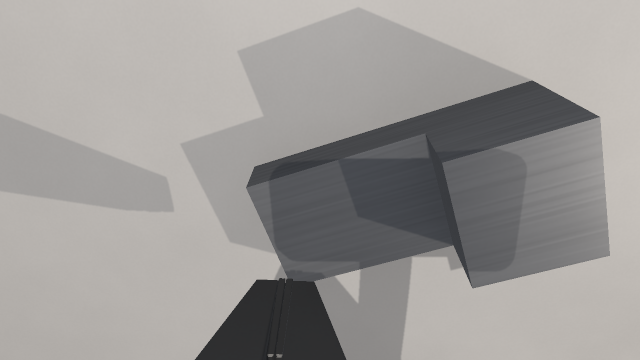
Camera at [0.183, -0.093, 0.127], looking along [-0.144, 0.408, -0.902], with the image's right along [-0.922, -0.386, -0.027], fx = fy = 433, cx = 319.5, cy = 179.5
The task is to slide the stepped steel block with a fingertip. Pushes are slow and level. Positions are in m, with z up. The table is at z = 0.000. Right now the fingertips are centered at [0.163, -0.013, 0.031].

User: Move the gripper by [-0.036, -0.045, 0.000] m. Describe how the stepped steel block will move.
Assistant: It slides along with almost no turn.

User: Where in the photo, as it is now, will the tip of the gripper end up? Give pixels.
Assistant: [482, 209]

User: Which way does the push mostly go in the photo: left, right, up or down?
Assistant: right

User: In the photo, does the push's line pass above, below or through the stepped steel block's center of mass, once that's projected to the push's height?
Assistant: Through it

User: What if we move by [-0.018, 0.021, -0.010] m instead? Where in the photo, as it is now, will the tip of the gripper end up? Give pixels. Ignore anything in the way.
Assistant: [316, 337]
